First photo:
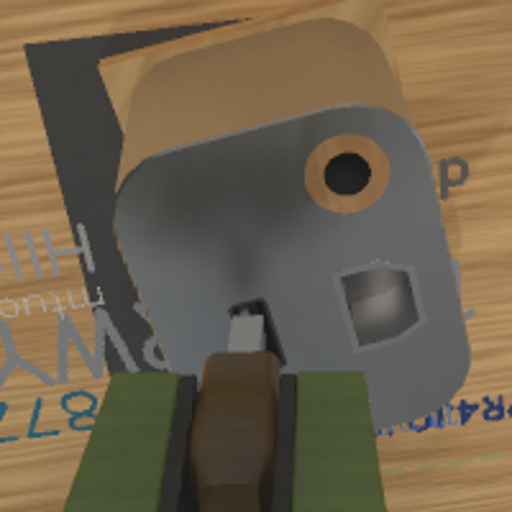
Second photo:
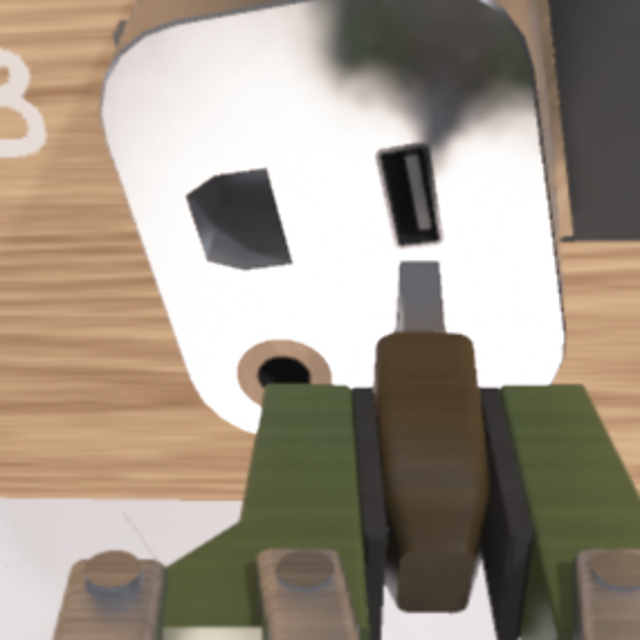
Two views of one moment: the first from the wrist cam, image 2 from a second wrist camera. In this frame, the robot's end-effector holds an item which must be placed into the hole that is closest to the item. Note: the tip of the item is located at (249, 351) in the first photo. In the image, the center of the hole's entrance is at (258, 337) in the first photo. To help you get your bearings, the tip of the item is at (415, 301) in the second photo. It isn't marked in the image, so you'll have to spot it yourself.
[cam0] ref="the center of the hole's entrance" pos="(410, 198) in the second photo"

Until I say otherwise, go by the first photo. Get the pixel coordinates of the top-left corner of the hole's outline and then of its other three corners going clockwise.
(231, 309), (262, 300), (283, 363), (253, 371)

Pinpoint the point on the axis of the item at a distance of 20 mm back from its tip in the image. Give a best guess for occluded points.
(240, 427)

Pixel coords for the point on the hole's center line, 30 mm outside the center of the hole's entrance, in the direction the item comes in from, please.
(267, 459)

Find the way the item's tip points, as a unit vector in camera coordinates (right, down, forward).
[-0.05, -0.45, 0.89]

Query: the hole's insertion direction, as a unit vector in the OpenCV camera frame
[-0.13, -0.52, 0.84]

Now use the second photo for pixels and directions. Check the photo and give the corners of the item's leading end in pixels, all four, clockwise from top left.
(398, 257), (441, 258), (432, 341), (392, 341)

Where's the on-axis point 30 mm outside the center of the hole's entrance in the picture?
(398, 366)

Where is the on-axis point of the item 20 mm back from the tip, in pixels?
(424, 435)

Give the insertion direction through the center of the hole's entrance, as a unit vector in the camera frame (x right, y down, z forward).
[0.11, -0.69, 0.71]

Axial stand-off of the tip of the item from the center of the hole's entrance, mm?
11.9 mm

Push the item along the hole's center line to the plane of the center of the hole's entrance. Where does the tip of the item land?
(419, 239)

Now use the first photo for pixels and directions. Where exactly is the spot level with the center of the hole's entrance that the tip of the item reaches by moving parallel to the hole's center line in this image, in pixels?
(247, 308)

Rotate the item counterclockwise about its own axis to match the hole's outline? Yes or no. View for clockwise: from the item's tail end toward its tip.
yes

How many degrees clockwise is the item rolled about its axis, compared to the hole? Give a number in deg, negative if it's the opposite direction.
+13

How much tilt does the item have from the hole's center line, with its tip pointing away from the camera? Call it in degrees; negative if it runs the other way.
+5

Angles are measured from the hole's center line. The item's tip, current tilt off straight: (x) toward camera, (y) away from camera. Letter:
y

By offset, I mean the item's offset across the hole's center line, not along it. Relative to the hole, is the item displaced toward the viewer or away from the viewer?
Toward the viewer

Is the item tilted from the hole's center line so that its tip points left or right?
right

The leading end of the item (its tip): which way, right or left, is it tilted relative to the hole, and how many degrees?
Right, 5°
